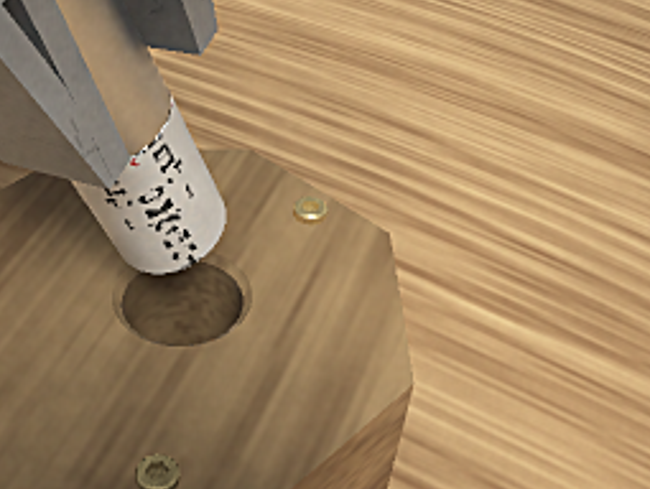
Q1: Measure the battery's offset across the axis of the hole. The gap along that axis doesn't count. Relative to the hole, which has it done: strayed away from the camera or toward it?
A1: away

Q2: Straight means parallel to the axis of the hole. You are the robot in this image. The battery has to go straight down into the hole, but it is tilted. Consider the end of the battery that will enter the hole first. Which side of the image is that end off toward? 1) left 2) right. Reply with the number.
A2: 2

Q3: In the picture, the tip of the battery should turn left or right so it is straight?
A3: left

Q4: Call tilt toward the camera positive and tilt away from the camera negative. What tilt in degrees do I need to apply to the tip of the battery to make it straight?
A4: +11°

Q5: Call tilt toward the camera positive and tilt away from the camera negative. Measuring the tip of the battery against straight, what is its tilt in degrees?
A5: -11°

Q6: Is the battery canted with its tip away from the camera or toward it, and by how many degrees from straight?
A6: Tip away from the camera, 11°

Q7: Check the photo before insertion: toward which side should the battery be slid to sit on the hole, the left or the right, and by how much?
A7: The right, 0.9 mm

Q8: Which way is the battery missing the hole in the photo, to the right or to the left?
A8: It's missing it to the left.

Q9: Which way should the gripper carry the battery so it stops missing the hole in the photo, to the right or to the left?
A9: It should carry it to the right.
